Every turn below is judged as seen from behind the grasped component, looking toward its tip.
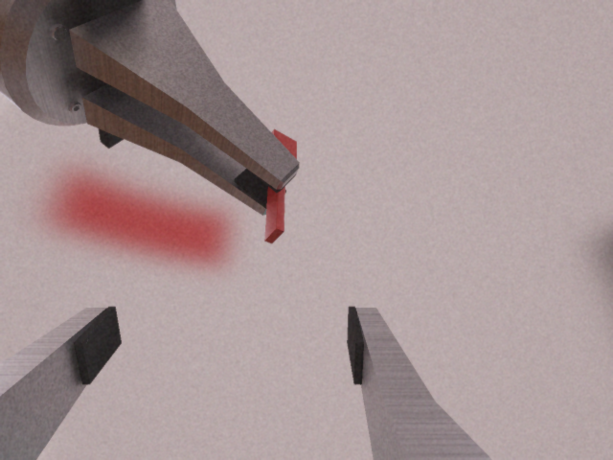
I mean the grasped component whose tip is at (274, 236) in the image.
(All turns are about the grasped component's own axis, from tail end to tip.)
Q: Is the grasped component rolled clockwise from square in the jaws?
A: No
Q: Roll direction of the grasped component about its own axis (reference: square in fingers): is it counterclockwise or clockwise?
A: Counterclockwise
